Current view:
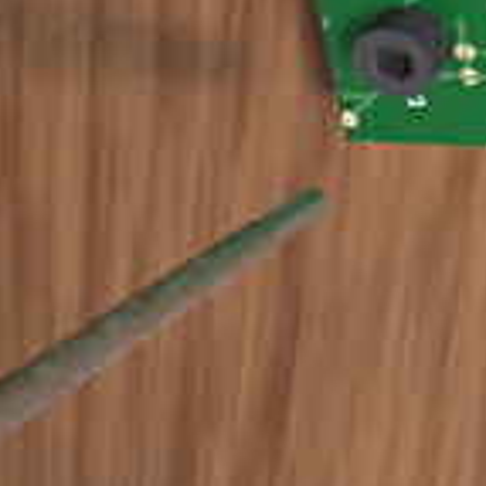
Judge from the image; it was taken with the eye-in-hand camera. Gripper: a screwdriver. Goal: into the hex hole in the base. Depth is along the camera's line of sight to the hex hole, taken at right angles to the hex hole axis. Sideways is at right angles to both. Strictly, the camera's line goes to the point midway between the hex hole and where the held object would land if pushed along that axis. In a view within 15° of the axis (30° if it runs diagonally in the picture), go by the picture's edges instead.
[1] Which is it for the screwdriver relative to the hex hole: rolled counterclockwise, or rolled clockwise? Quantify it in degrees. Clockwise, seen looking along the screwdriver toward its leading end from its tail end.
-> Unclear from this view: probably between 23° clockwise and 8° counterclockwise. A closer look or another angle would help.
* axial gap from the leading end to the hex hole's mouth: 18.0 mm

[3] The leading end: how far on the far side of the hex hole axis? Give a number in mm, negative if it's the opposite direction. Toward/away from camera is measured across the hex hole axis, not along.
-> +2.4

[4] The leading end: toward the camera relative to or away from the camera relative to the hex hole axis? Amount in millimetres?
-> away, 2.4 mm
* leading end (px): [314, 202]

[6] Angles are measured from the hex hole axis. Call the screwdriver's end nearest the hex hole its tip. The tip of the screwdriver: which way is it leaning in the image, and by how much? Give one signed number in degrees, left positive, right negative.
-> -11°

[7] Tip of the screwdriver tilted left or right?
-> Right

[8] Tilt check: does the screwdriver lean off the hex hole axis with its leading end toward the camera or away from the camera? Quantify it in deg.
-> away, 15°
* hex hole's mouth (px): [392, 64]
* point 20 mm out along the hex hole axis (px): [296, 186]
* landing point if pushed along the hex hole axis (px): [398, 91]
